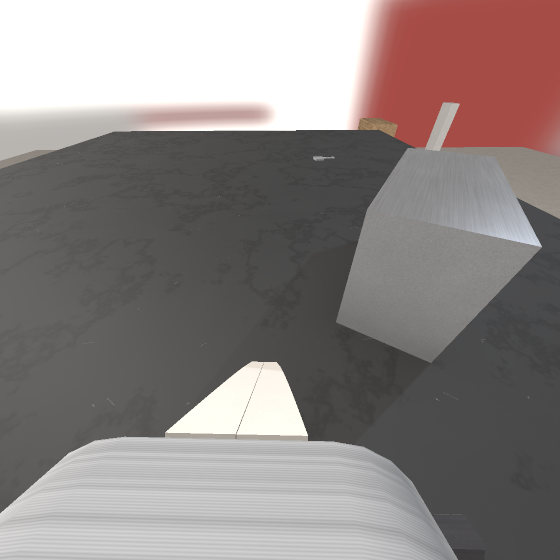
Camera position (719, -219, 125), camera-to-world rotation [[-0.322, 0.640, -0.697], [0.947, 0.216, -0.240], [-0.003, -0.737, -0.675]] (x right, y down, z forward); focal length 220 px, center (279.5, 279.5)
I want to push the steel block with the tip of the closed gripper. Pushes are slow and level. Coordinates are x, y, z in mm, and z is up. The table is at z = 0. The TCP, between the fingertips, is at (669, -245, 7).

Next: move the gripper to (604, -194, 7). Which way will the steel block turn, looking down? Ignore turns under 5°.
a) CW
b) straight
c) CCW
b

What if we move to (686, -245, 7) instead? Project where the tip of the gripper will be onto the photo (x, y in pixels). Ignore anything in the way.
(251, 401)

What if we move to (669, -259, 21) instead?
(238, 349)

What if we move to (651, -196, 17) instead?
(363, 359)

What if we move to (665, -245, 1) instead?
(267, 369)

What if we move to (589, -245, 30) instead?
(303, 254)
